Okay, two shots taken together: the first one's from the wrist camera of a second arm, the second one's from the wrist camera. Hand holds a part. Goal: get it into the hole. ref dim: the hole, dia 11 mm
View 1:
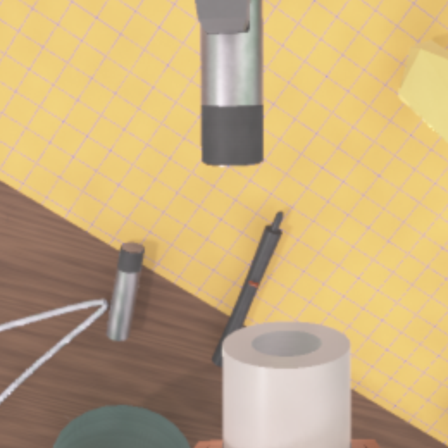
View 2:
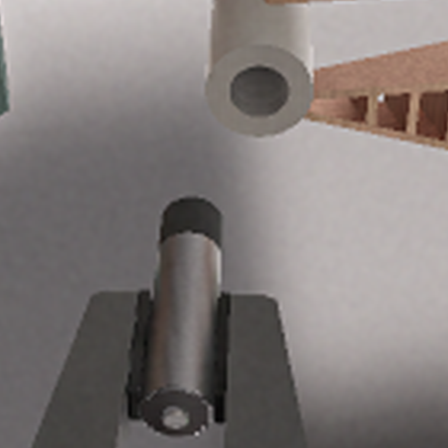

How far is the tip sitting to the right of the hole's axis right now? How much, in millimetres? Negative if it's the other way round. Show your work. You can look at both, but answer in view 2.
Tip at (192, 220), hole at (259, 92)
Gap along the axis ≈ 26.9 mm
Pushed straight in, it lands at (200, 132)
Its miss has a component of 57.1 px to the left
Scale that way ≈ 5.36 px/mm
Offset = 57.1 / 5.36 = 10.7 mm
=> -10.7

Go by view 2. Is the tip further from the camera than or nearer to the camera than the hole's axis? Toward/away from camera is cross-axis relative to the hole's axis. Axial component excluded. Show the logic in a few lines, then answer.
View 2: tip at (192, 220), hole at (259, 92)
View 1: tip at (232, 163), hole at (286, 342)
Let g be the gap along the axis, d the offset away from view 2's camera, and s the offset to the right in view 2
s ≈ -10.7 mm
In view 2 it looks 21.8 mm out along the axis: 0.53 g + 0.85 d + 0.04 s = 21.8
In view 1 it looks 29.1 mm out along the axis: 0.94 g + 0.01 d - 0.35 s = 29.1
Solving: g = 26.9 mm, d = 9.4 mm
=> further
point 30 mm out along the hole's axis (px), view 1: (286, 151)
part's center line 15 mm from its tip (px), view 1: (232, 74)
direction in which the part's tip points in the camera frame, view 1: [0.00, 1.00, 0.06]
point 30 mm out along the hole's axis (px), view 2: (257, 189)
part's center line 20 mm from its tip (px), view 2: (185, 298)
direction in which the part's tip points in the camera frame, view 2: [0.05, -0.62, 0.78]
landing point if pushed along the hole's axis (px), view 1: (233, 319)

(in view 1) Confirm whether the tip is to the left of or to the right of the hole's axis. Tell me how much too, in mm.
8.6 mm left
